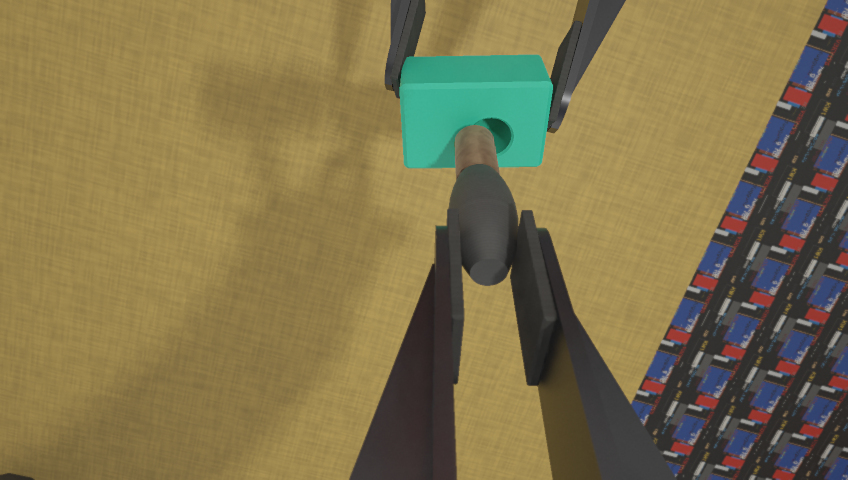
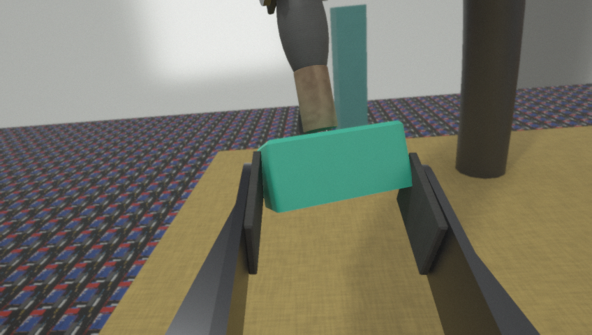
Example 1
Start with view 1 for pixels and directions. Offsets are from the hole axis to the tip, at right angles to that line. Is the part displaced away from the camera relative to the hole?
No

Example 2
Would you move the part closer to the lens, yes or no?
No

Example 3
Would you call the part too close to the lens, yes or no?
Yes

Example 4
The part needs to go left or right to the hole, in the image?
Right
